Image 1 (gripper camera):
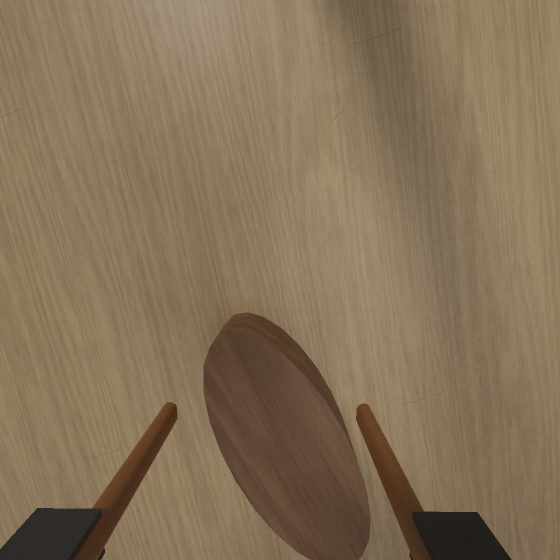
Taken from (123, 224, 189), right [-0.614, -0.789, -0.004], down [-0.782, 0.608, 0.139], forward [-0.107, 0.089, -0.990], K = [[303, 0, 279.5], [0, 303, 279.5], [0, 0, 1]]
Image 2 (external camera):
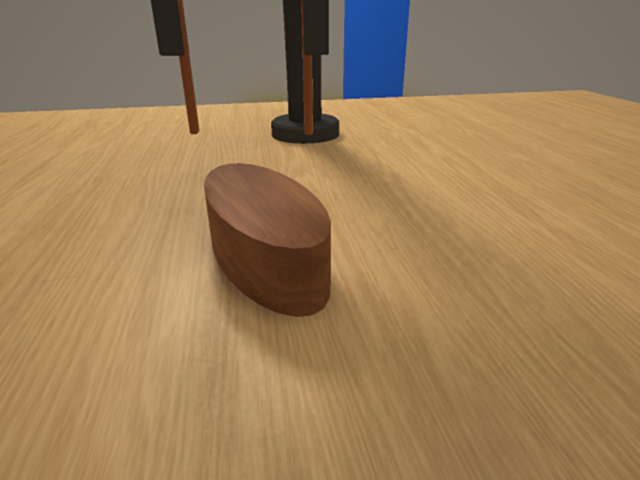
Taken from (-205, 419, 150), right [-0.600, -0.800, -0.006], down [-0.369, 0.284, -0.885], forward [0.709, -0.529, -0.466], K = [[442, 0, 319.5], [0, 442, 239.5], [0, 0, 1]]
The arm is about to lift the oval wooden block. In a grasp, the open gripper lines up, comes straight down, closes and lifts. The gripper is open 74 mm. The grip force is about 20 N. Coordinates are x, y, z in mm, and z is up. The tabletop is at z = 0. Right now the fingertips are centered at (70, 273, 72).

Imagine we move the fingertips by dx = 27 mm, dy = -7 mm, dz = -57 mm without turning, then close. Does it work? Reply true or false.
false
